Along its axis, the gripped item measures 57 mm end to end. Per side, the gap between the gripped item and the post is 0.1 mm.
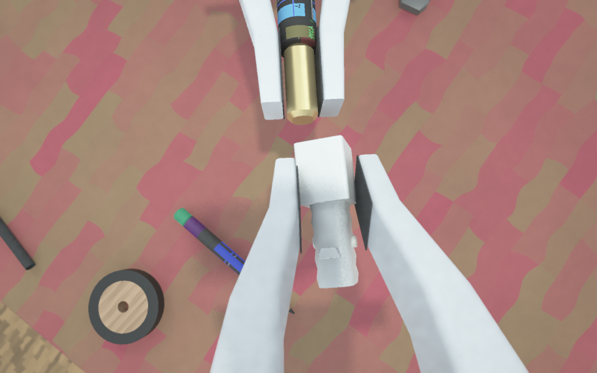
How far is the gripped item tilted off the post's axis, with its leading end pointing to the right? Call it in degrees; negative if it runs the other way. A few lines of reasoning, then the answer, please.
Leading end at (323, 146)
50 mm back along its center line: (337, 267)
If it were straight, that would be at (331, 267)
The difference has a component of 5.3 px to the right
At about 2.5 px/mm, that's 5.3 / 2.5 = 2.1 mm
Its tail end leans asin(2.1 / 50) = 2° that way, so its leading end points to the left
So: -2

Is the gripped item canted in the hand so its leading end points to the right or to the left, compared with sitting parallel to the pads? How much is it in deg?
3 degrees left

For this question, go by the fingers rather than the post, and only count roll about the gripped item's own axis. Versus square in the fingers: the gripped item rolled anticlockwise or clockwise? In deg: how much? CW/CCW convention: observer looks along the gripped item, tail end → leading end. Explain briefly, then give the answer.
Across its leading end, its midline runs from (301, 150) to (347, 142)
Square in the fingers, that would run from (300, 148) to (347, 144)
So it's rolled about 17° anticlockwise
So: 17 degrees anticlockwise

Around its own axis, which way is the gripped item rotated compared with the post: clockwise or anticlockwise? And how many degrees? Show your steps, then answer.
Across its leading end, its midline runs from (301, 150) to (347, 142)
Matched to the post, that would run from (300, 148) to (347, 144)
So it's rolled about 18° anticlockwise
So: 18 degrees anticlockwise

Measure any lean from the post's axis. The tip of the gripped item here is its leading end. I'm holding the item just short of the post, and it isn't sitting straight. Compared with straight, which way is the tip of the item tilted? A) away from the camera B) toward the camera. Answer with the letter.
A

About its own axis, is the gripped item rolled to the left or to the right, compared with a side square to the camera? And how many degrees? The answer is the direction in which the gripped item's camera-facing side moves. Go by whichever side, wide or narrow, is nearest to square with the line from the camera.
11 degrees left

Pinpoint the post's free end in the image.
(302, 120)

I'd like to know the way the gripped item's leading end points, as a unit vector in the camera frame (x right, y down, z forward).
[-0.10, -0.98, 0.16]

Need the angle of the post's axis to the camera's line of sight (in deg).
73

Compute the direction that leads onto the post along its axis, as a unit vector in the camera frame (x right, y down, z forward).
[-0.06, -0.99, 0.11]

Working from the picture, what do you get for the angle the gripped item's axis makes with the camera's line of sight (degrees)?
75

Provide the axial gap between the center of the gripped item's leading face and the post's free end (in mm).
11.5

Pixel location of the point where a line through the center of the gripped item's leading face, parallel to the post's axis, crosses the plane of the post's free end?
(322, 119)
